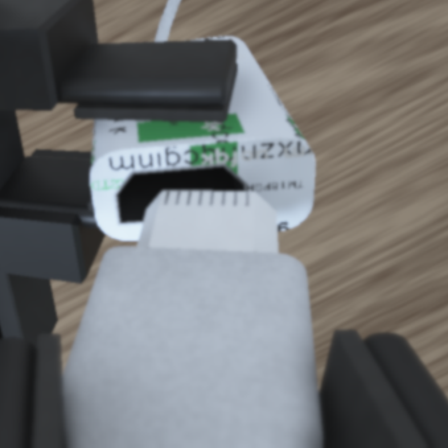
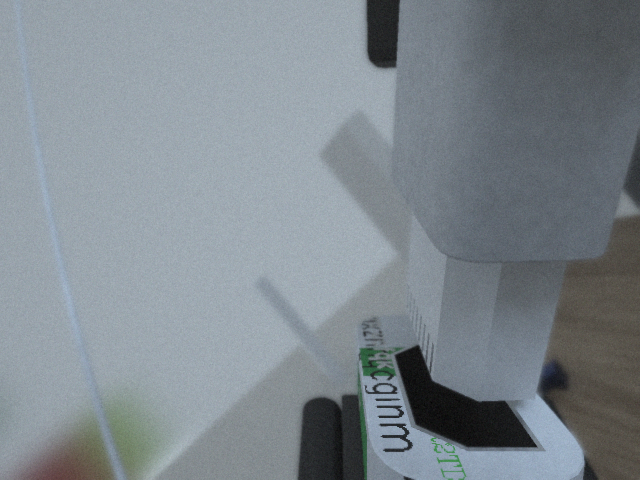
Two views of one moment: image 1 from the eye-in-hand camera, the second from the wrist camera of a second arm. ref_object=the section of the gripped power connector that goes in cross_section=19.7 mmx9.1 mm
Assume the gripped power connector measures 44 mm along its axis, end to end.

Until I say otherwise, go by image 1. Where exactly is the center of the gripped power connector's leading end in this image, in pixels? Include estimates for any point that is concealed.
[209, 214]
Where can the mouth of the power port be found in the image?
[179, 194]
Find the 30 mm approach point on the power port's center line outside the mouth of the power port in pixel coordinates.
[206, 338]
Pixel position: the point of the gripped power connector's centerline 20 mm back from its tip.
[198, 306]
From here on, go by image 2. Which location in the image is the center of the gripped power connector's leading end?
[455, 339]
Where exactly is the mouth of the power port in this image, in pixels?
[448, 384]
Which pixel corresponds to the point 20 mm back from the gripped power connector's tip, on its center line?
[477, 172]
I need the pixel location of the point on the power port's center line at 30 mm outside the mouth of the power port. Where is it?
[459, 96]
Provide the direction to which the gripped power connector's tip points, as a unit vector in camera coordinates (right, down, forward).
[0.01, 0.92, 0.39]
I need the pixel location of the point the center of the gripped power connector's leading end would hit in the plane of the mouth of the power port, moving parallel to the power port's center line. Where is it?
[454, 365]
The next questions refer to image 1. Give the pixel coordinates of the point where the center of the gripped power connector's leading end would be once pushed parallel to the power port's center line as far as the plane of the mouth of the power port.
[206, 202]
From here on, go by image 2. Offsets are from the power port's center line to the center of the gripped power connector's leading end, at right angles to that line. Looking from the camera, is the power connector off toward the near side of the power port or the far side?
Far side
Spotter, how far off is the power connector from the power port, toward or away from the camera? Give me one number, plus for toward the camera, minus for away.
-5 mm
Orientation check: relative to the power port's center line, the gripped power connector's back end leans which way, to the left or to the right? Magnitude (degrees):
4.1° right
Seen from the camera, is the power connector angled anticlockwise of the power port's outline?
Yes
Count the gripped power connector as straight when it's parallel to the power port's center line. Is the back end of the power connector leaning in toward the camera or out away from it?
toward
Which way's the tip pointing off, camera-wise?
Away from the camera.
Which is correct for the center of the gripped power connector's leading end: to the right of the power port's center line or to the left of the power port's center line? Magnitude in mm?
1 mm right
